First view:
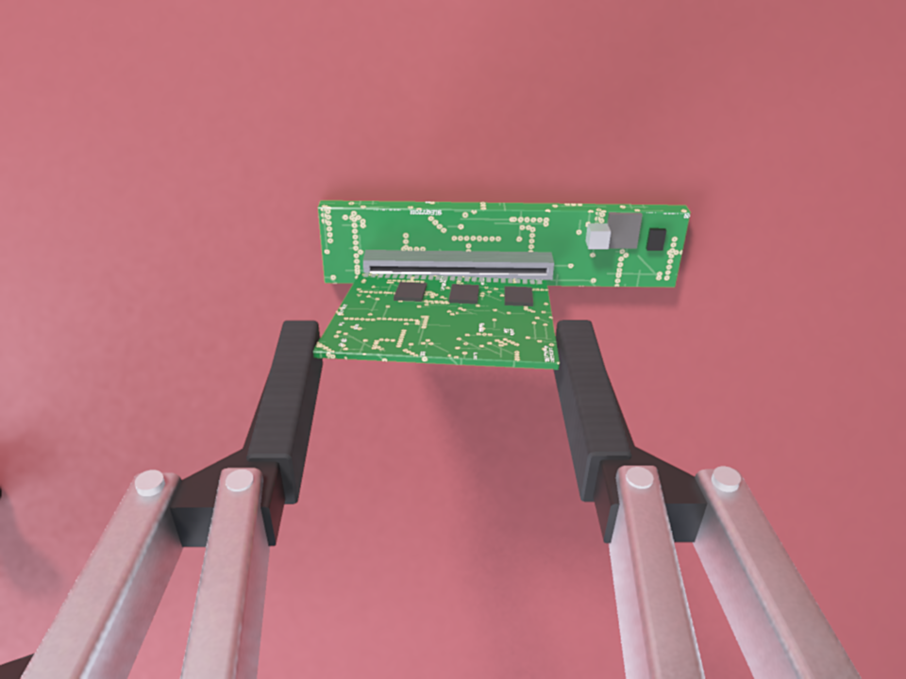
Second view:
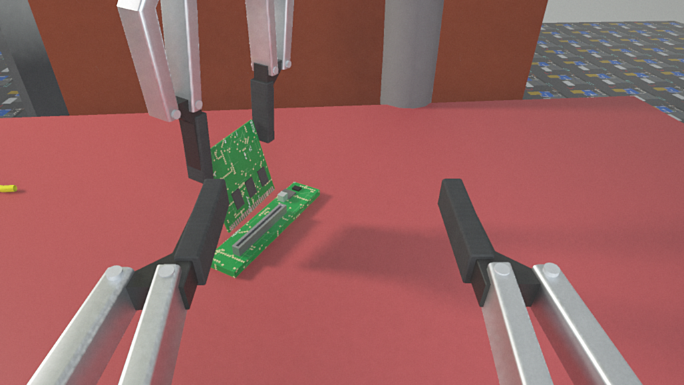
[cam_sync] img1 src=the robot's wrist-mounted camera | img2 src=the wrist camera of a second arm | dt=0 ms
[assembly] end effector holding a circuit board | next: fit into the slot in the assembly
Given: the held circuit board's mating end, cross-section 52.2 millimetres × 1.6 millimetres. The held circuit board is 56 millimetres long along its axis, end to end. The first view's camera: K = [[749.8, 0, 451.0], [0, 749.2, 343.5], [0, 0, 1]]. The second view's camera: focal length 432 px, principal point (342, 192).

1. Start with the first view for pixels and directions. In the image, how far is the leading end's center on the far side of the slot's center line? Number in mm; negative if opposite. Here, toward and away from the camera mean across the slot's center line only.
-4.1
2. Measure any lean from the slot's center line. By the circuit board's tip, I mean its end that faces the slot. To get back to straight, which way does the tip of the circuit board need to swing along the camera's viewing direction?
Toward the camera
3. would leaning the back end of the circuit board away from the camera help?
yes
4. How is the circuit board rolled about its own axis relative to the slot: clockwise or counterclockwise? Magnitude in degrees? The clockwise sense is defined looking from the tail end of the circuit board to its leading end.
0°
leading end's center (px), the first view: (452, 278)
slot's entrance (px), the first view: (458, 270)
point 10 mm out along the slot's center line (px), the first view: (458, 286)
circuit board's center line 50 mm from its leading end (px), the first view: (437, 348)
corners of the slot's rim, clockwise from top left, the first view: (370, 266), (546, 268), (546, 274), (370, 272)
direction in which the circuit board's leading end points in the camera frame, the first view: [0.07, -0.39, 0.92]
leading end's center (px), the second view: (252, 209)
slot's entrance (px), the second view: (260, 224)
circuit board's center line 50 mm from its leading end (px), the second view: (229, 146)
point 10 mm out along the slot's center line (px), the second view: (259, 213)
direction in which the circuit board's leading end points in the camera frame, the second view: [0.19, 0.83, 0.53]
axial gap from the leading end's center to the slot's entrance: 12.5 mm
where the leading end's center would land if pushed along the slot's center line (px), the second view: (254, 223)
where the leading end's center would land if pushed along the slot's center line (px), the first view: (452, 258)
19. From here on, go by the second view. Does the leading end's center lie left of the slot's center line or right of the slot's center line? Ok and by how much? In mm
left, 4.3 mm
